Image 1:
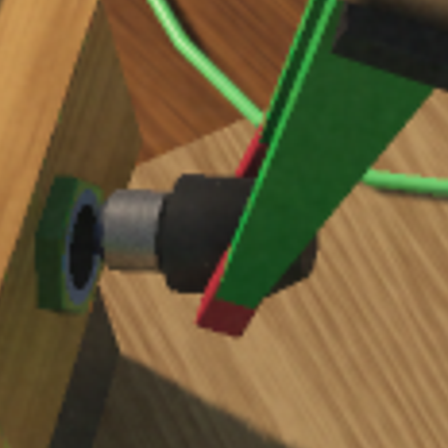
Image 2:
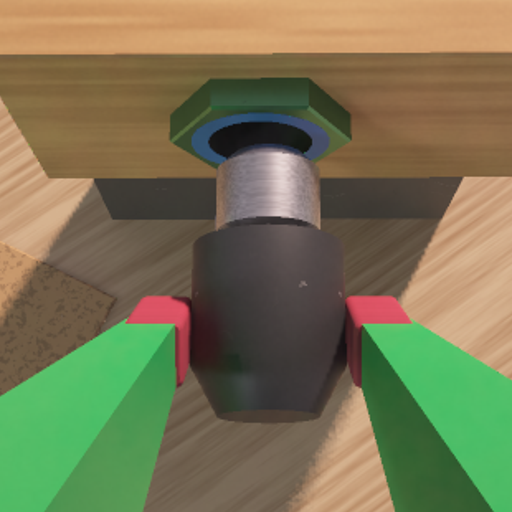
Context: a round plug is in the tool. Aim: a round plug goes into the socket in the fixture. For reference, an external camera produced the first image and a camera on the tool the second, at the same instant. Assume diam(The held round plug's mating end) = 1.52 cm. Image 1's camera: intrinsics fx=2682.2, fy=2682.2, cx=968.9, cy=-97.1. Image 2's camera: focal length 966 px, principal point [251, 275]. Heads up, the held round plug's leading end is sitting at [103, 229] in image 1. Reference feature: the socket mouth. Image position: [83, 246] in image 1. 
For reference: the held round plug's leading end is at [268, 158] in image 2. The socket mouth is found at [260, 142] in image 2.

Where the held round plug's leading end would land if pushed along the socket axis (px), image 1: [80, 227]
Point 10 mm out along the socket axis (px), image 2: [260, 204]
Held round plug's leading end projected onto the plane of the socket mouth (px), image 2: [268, 131]
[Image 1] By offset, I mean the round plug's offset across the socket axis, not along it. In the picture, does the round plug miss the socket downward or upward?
It misses upward in the picture.
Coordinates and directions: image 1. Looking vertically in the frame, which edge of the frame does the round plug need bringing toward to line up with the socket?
The bottom edge
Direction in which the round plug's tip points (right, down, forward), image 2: [0.00, -0.96, 0.27]
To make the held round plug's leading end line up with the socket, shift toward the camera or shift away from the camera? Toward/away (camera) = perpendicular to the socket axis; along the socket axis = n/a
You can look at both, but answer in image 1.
Away
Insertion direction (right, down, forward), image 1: [-1.00, -0.05, -0.01]
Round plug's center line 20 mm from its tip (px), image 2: [268, 288]
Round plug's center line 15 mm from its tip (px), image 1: [184, 233]
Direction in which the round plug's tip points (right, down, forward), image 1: [-1.00, -0.05, -0.01]
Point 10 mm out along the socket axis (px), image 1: [137, 249]
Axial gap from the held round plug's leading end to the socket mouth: 4.3 mm
